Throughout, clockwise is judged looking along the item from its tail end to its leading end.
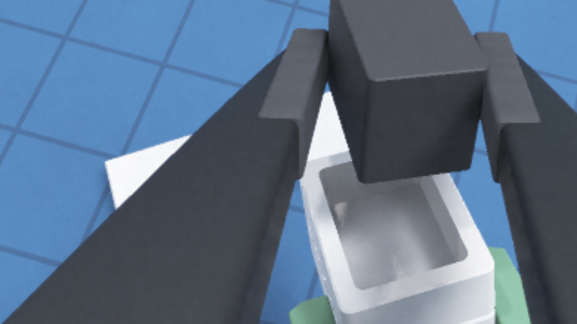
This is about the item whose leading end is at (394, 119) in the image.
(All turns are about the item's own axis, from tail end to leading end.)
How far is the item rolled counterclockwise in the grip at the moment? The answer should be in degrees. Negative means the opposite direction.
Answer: +16
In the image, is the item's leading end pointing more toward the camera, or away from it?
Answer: away
